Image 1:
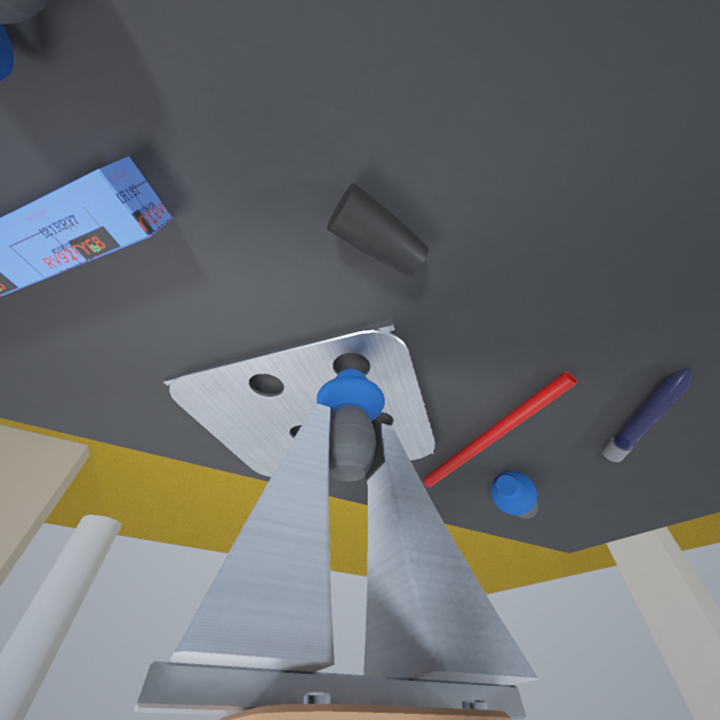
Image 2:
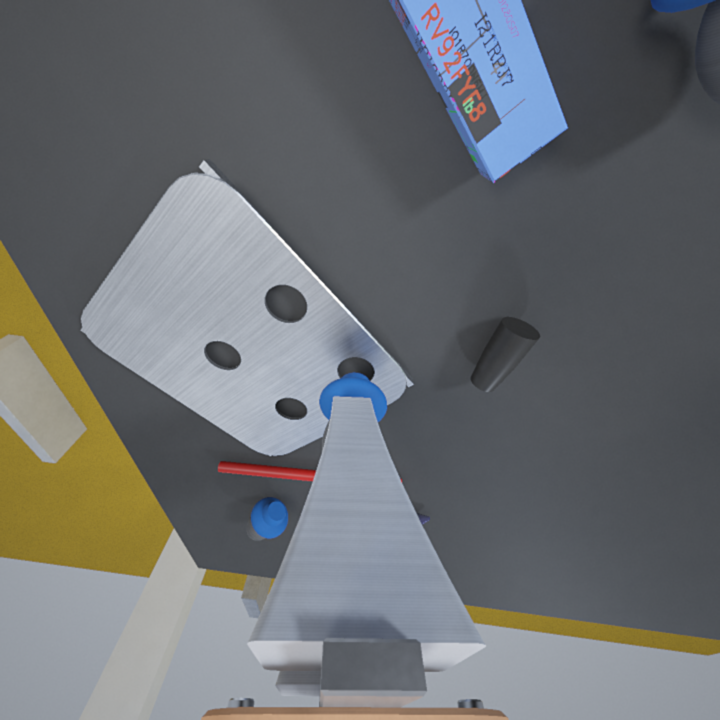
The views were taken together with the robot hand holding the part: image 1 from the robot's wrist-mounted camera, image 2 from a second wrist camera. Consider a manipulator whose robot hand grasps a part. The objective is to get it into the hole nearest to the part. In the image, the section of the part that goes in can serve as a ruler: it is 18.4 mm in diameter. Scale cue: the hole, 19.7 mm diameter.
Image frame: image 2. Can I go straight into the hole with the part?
Yes. It's lined up and straight, so guide it straight in.
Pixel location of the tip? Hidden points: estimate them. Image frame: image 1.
(351,379)
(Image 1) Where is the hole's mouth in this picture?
(351,366)
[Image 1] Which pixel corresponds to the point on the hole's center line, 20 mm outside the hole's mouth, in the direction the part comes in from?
(350,397)
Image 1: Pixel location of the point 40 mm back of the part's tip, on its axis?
(348,453)
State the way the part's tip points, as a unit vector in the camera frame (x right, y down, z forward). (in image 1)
[0.04, -0.69, 0.72]
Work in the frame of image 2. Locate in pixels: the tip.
(355,383)
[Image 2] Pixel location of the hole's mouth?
(355,371)
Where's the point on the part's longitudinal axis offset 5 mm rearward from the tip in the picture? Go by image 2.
(354,390)
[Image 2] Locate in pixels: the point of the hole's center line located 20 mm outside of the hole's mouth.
(352,400)
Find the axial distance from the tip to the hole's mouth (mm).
8.8 mm
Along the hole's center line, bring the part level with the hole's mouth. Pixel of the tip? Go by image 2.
(356,372)
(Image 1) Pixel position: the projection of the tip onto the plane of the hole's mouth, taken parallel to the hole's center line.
(351,366)
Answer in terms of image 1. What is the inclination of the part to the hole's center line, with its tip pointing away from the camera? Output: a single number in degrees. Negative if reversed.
-0.1
